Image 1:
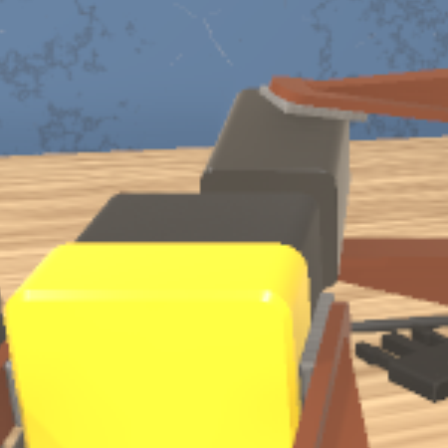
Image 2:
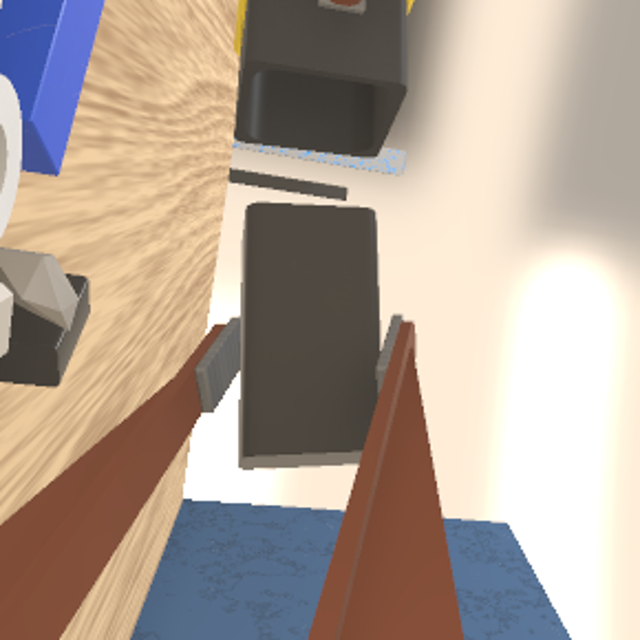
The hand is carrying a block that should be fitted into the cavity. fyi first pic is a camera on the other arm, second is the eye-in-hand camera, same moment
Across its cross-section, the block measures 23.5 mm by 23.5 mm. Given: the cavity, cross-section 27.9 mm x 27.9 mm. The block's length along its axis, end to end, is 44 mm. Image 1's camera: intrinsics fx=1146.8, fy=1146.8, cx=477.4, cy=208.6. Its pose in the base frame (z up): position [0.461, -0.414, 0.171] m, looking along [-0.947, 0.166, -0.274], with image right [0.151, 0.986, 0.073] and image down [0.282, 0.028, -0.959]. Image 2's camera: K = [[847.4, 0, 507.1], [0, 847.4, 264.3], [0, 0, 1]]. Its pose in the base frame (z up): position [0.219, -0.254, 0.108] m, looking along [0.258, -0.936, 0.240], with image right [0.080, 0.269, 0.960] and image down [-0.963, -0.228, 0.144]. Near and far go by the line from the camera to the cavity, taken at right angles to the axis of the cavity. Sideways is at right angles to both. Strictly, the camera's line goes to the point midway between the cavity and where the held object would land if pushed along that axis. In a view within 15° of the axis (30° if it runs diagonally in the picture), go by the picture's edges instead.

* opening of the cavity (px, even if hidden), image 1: (220, 289)
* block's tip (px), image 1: (270, 230)
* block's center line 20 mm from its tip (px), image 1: (282, 186)
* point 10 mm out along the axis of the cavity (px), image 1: (233, 262)
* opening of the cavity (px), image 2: (317, 114)
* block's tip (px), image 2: (307, 226)
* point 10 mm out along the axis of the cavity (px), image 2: (316, 156)
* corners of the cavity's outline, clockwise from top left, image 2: (253, 65), (399, 88), (370, 154), (242, 138)
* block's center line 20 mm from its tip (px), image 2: (308, 327)
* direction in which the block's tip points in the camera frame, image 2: [-0.08, -0.95, 0.30]
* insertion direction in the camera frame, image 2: [-0.05, -0.93, 0.37]
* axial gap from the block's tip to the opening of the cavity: 27.1 mm
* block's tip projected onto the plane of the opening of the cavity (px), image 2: (312, 105)
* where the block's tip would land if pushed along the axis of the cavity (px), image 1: (240, 298)

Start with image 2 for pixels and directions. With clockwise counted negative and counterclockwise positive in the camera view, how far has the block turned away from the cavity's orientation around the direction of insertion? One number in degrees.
+2°

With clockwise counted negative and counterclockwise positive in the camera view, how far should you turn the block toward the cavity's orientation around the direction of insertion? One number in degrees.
-2°

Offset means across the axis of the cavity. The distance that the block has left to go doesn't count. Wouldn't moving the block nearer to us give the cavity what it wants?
No

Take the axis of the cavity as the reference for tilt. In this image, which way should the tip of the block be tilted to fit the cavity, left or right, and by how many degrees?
Right, 2 degrees

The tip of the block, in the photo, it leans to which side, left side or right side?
left

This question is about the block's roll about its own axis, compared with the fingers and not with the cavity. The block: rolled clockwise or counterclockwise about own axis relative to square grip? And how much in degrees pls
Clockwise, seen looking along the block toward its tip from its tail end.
20° clockwise

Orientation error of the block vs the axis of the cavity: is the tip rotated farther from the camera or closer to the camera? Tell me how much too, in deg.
3° closer

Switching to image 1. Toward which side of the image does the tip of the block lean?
Right

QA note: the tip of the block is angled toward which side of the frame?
Right
